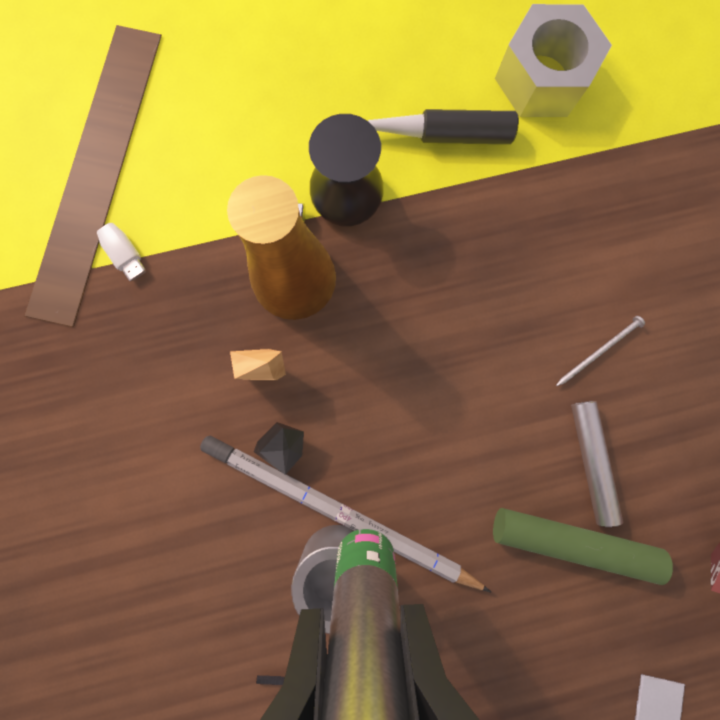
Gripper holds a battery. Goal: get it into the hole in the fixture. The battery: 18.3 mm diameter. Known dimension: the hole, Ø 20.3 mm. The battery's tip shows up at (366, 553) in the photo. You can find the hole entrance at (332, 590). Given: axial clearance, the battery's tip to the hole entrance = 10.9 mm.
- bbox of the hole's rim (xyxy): [303, 559, 362, 621]
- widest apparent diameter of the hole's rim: 62 px
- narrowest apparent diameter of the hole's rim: 59 px
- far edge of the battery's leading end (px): (364, 578)
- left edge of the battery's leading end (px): (337, 552)
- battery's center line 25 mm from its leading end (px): (365, 610)
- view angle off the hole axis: 20 degrees
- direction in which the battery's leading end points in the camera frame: [0.02, -0.21, 0.98]

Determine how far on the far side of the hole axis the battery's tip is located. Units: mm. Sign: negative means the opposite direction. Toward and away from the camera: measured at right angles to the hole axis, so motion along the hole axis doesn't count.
-15.4

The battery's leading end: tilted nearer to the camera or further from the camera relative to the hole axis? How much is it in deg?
19 degrees nearer

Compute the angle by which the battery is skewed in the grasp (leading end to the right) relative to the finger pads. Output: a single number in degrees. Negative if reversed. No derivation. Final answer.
2

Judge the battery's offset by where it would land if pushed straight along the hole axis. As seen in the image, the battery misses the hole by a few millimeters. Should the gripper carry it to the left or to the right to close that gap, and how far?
To the left, 10.6 mm

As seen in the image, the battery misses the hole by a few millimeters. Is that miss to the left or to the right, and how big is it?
To the right, 10.6 mm
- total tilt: 19 degrees
